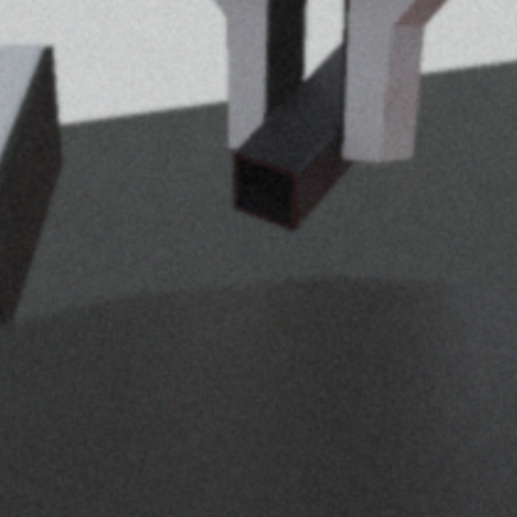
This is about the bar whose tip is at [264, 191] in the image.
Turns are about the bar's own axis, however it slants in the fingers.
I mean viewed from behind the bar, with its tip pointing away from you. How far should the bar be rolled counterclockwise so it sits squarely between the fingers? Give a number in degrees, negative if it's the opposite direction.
-16

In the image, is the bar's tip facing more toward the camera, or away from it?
toward
